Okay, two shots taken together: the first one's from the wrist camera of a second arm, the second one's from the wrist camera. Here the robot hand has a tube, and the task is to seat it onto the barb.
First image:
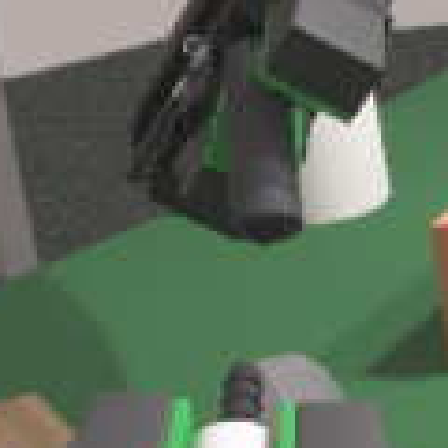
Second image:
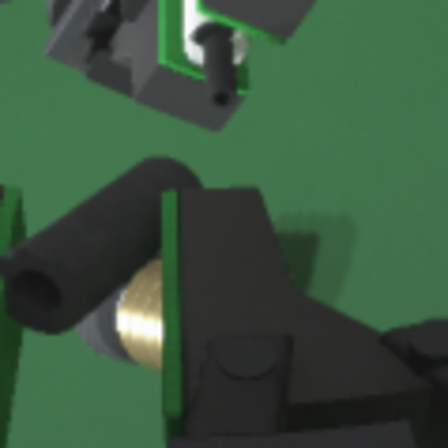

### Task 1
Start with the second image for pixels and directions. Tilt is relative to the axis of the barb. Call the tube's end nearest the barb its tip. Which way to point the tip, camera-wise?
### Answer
Toward the camera.
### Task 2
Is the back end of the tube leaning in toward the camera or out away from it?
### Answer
toward
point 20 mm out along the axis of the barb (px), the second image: [232, 196]
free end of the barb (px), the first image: [245, 372]
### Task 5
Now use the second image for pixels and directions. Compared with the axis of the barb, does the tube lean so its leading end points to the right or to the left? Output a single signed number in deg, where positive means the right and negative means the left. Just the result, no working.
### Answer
22
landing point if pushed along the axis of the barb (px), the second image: [165, 87]
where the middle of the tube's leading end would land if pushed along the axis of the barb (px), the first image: [258, 325]
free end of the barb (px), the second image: [222, 98]
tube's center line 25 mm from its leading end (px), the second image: [60, 274]
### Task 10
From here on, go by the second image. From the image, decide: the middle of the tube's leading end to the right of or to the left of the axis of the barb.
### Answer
left
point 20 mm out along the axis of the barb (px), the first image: [255, 277]
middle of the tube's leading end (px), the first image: [268, 229]
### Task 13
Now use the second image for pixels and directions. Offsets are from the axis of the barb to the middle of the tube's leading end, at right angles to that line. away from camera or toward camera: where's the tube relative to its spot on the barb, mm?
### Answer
toward camera, 2.3 mm
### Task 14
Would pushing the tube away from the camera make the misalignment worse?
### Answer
No
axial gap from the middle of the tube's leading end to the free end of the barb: 20.9 mm
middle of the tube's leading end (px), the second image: [166, 190]
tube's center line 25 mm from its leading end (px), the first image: [256, 80]
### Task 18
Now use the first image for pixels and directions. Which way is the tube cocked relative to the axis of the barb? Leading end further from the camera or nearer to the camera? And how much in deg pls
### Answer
further, 29°
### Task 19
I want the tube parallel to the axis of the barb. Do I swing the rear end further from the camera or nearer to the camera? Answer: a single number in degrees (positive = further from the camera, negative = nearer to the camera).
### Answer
29
